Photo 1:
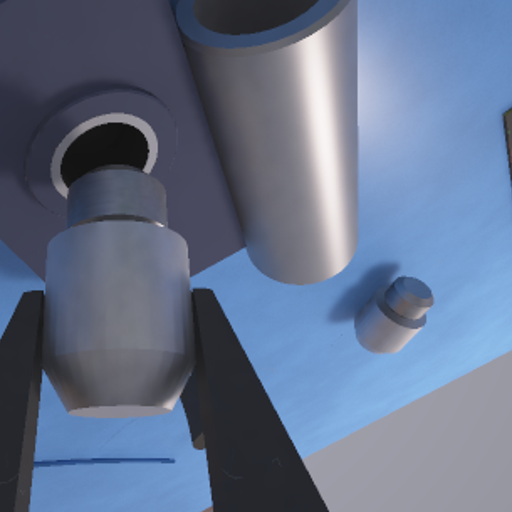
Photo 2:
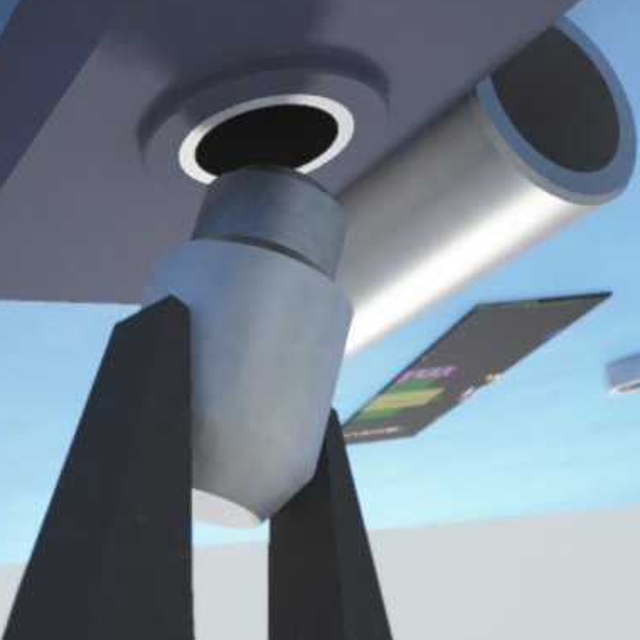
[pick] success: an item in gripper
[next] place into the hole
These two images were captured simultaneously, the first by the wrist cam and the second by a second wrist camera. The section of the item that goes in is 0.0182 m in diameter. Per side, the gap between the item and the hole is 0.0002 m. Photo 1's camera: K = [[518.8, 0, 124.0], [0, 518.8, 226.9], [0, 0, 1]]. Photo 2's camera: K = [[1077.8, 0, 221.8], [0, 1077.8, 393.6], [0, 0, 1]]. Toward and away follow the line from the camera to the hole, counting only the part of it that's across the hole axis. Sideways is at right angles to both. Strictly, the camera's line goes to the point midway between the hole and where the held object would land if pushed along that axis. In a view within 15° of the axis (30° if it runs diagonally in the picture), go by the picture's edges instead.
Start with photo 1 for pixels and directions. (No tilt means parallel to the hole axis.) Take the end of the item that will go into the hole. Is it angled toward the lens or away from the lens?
Toward the lens
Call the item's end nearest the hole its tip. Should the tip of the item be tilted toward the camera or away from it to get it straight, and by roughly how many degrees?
Away from the camera, 11°
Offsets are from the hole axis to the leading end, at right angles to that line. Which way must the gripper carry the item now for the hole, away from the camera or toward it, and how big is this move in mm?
Away from the camera, 1.0 mm.
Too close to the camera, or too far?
Too close.
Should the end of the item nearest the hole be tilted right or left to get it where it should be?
left
